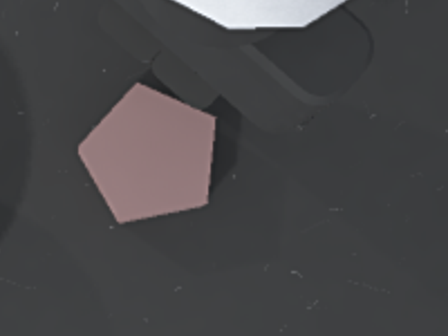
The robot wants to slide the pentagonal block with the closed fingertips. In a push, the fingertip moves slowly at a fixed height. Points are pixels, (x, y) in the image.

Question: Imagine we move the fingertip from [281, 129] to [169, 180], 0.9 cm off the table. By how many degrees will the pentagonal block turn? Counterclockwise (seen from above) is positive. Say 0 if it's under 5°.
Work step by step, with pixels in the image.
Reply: In the image, it goes mostly left.
The center of mass is at [149, 156].
The push's line passes below the center of mass.
Pushing left, below the center of mass, turns it clockwise.
Answer: -32
